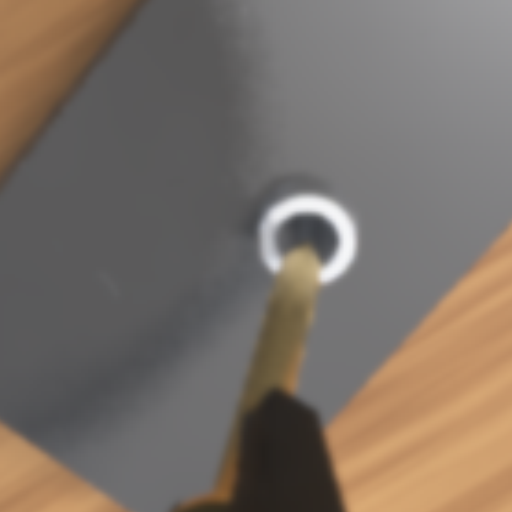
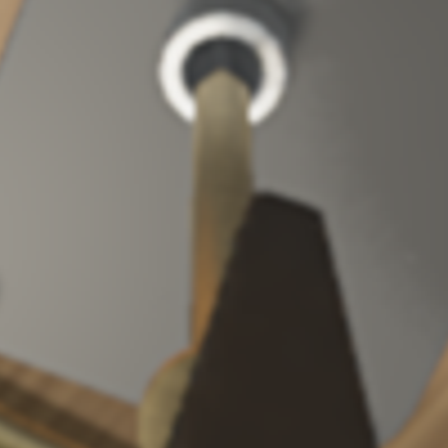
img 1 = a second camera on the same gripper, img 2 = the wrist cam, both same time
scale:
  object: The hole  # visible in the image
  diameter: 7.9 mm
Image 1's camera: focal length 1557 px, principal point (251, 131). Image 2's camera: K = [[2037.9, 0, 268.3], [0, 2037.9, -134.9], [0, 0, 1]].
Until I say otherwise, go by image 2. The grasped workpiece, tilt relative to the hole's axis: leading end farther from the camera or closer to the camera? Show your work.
Leading end at (221, 72)
30 mm back along its center line: (223, 200)
If it were straight, that would be at (195, 220)
The difference has a component of 23.5 px closer to the camera
At about 10.83 px/mm, that's 23.5 / 10.83 = 2.2 mm
Its rear end leans asin(2.2 / 30) = 4° that way, so its leading end points farther from the camera
Answer: Farther

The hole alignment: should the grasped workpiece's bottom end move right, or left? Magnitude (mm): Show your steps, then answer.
Leading end at (221, 72), hole at (222, 74)
Gap along the axis ≈ 0.2 mm
Pushed straight in, it lands at (221, 72)
Its miss has a component of 1.3 px left
Scale that way ≈ 10.32 px/mm
Offset = 1.3 / 10.32 = 0.1 mm
Answer: Right, 0.1 mm

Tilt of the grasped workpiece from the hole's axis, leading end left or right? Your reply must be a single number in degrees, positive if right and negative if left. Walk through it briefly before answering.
Leading end at (221, 72)
30 mm back along its center line: (223, 200)
If it were straight, that would be at (195, 220)
The difference has a component of 24.3 px right
At about 12.09 px/mm, that's 24.3 / 12.09 = 2.0 mm
Its rear end leans asin(2.0 / 30) = 4° that way, so its leading end points left
Answer: -4
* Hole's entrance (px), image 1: (307, 242)
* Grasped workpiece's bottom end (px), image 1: (307, 244)
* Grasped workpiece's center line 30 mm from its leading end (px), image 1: (277, 358)
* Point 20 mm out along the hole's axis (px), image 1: (304, 308)
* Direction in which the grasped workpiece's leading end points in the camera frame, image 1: [0.14, -0.34, 0.93]
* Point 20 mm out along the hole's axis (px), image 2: (206, 167)
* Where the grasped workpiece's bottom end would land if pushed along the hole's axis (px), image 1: (307, 243)

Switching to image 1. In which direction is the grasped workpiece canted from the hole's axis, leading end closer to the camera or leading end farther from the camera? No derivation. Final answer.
Closer
